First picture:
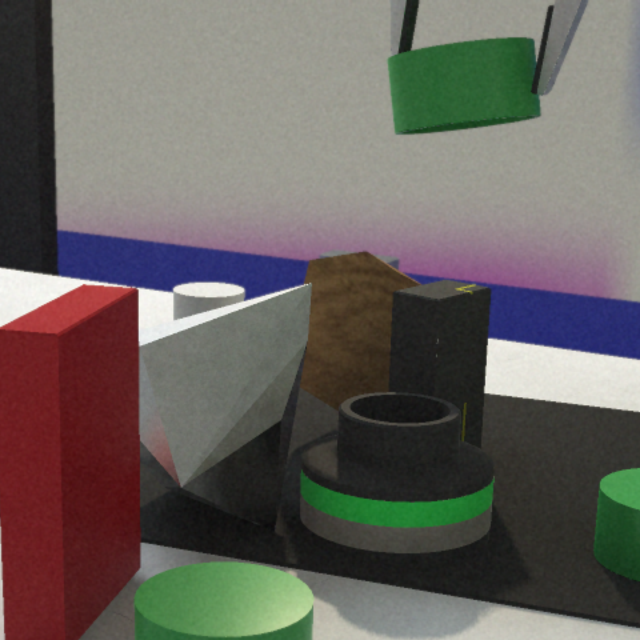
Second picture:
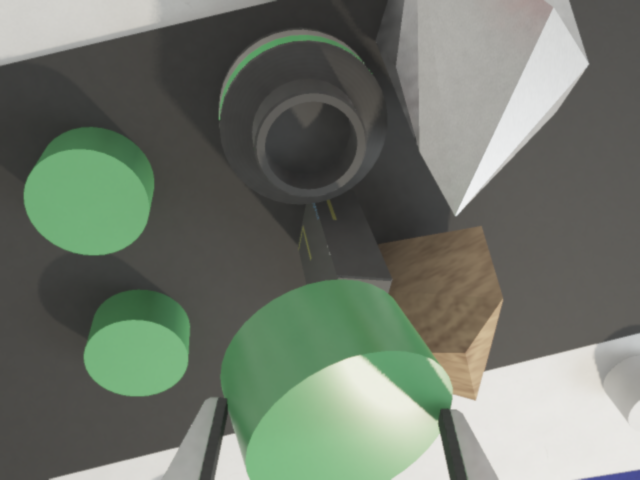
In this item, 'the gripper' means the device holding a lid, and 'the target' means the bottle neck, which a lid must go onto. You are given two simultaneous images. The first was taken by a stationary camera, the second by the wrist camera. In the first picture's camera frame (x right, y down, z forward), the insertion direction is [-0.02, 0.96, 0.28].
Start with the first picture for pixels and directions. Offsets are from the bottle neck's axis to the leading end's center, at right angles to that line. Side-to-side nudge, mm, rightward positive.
-16.0 mm
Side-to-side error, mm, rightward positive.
16.0 mm
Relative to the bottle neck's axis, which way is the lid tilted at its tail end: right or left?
Left
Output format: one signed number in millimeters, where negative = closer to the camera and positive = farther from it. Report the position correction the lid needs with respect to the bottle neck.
-8.3
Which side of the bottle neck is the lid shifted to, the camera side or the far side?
The far side, 8.3 mm.
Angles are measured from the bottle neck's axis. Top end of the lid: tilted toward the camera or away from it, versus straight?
Away
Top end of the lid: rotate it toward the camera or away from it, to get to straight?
Toward
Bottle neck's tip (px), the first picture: (400, 408)
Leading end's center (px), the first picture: (467, 125)
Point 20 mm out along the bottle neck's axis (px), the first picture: (403, 346)
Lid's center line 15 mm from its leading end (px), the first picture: (462, 74)
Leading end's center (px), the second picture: (316, 357)
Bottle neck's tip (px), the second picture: (311, 147)
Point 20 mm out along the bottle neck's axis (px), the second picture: (320, 171)
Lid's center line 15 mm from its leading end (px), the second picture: (340, 407)
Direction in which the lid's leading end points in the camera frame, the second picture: [-0.33, -0.54, 0.77]
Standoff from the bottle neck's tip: 87.0 mm
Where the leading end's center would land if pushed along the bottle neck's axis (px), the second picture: (280, 187)
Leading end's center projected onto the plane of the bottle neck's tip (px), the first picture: (451, 403)
